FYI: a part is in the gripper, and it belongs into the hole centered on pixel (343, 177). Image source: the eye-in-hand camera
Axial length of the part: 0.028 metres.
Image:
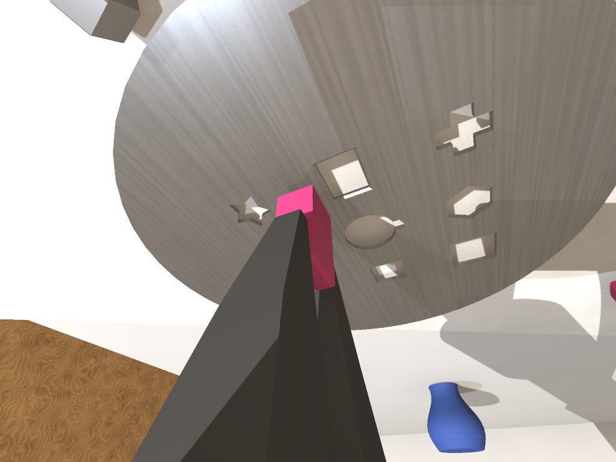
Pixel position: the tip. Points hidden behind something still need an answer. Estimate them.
[305, 205]
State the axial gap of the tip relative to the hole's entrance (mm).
4.9 mm
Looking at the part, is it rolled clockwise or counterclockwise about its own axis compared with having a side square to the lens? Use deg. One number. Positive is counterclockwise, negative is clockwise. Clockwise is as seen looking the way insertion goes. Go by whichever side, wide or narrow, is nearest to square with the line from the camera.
25.4
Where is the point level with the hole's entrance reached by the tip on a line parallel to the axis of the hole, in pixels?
[305, 196]
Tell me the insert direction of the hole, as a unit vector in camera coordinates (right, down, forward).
[0.00, -0.73, 0.68]
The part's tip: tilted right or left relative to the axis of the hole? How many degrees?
0.0 deg
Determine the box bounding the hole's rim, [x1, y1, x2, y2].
[314, 149, 369, 201]
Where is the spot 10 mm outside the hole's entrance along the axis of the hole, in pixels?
[346, 197]
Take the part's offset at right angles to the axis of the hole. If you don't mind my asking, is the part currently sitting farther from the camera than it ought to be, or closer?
farther
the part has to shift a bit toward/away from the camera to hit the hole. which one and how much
toward, 6.7 mm
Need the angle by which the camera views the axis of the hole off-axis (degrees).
36.6 deg
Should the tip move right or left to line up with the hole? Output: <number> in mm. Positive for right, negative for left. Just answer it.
12.8
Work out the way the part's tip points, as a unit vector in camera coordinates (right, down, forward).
[0.00, -0.73, 0.68]
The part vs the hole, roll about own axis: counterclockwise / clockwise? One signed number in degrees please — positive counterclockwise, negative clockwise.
-1.6
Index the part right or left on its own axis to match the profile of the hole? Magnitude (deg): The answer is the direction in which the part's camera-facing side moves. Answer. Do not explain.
left, 1.6 deg
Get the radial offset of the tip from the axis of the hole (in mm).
14.4 mm
